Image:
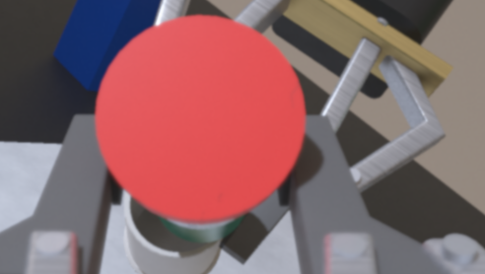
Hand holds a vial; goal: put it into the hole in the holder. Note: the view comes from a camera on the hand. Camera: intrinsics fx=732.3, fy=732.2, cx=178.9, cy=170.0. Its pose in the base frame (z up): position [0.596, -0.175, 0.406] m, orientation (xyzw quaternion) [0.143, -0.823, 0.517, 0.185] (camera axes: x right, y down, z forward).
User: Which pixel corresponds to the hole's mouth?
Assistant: [178, 204]
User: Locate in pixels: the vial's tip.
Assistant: [201, 195]
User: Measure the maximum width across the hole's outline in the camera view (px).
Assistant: 97
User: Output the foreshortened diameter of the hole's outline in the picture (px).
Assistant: 93
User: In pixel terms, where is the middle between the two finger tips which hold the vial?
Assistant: [200, 135]
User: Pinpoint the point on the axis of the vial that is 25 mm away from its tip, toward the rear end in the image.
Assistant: [200, 183]
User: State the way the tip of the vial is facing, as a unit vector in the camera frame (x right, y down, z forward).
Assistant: [0.03, 0.16, 0.99]
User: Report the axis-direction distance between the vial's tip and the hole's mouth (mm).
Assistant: 9.5
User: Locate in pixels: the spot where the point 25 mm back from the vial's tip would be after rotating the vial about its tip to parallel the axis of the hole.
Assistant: [207, 169]
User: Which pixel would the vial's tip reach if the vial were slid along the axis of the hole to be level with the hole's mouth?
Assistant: [199, 204]
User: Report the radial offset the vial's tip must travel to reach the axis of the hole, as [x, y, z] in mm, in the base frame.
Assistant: [5.7, 0.6, -2.8]
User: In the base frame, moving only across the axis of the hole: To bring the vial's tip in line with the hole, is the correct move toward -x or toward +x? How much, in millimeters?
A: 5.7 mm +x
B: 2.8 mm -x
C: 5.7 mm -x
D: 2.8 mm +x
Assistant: A
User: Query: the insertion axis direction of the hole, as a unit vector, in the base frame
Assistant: [-0.25, -0.72, -0.64]
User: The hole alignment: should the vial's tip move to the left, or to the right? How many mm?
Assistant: 6.2 mm left
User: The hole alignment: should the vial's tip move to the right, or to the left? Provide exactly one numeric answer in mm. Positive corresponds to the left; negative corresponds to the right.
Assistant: 6.2
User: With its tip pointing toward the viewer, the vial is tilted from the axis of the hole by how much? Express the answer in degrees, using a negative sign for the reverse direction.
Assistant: -10
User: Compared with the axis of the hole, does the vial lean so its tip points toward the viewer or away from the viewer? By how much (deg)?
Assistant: 10 deg away
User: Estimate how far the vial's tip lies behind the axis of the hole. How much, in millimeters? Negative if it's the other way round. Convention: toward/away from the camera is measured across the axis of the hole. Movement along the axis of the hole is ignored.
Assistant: 1.4
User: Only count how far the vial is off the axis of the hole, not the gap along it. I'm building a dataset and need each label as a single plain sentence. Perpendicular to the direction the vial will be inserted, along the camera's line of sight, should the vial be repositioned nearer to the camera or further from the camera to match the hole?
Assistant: It should be repositioned nearer to the camera.
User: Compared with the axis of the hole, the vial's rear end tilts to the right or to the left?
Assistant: Left
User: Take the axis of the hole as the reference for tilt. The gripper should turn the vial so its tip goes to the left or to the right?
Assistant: So the tip goes to the left.
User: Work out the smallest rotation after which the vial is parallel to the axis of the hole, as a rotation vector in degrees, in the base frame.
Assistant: [9, -2, -1]
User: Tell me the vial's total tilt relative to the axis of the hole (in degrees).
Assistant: 10
